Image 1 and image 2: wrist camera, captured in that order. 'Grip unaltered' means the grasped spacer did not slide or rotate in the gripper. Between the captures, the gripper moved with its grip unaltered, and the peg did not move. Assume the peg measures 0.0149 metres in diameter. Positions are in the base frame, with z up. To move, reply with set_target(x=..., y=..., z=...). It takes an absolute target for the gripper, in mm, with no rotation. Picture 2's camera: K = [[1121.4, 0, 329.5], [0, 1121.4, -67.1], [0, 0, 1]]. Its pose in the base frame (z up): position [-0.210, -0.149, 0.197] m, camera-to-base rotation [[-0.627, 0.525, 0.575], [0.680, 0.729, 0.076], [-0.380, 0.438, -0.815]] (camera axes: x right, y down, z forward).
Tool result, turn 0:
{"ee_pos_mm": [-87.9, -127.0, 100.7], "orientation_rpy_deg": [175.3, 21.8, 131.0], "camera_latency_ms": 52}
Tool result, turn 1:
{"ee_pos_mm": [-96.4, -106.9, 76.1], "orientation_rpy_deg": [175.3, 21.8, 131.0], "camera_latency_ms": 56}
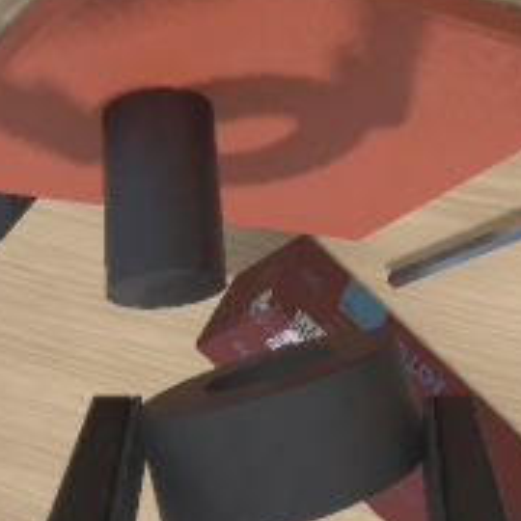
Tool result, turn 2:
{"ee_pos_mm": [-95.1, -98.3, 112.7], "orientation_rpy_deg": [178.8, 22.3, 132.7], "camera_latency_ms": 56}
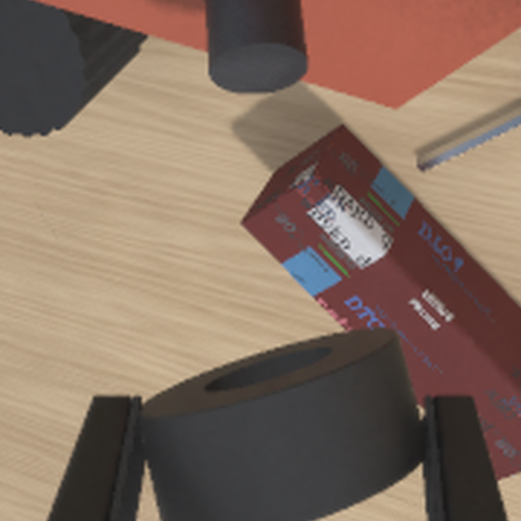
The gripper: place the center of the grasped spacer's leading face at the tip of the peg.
set_target(x=-96.2, y=-123.3, z=77.4)

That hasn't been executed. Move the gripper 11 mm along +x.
set_target(x=-84.1, y=-98.3, z=112.7)

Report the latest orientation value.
[178.8, 22.3, 132.7]

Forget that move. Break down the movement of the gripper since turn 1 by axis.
[1.3, 8.6, 36.6]

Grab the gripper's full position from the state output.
[-95.1, -98.3, 112.7]
